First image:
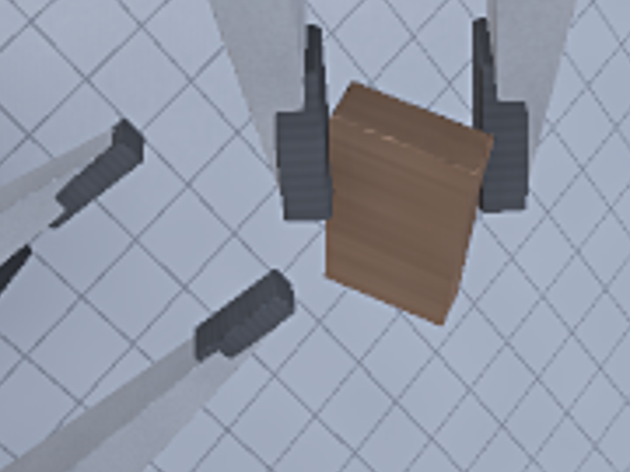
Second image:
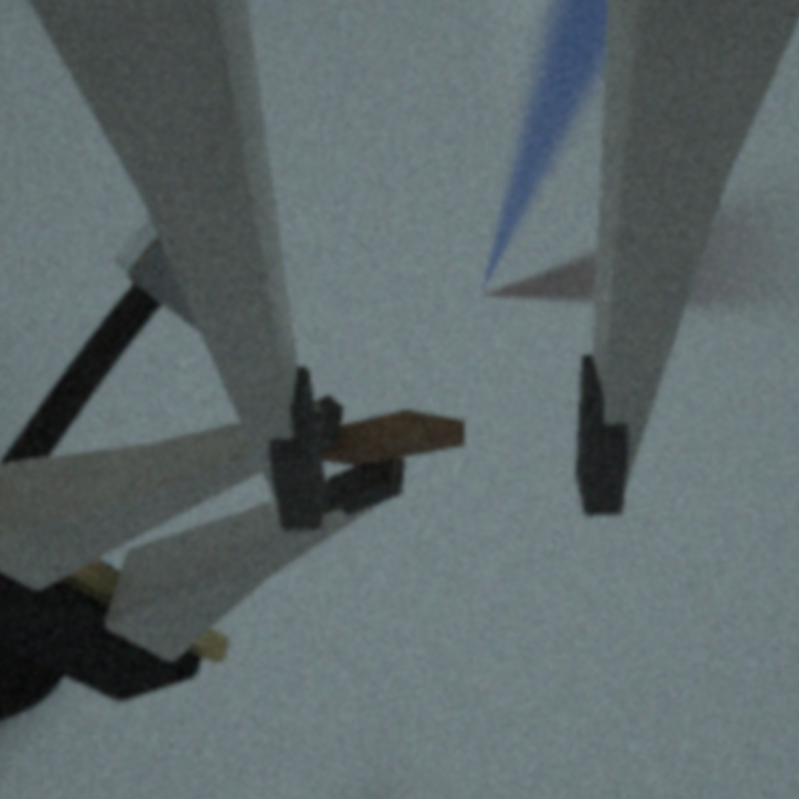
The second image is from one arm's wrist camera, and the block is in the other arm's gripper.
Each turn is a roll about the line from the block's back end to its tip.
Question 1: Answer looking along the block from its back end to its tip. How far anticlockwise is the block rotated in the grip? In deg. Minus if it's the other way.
-25.9
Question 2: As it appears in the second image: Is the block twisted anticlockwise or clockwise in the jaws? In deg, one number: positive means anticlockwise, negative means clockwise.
+25.9
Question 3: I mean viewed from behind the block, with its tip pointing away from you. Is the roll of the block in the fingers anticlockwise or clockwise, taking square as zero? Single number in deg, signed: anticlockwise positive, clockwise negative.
-25.9
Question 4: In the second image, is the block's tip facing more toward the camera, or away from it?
Toward
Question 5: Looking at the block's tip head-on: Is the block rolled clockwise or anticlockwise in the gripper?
Anticlockwise
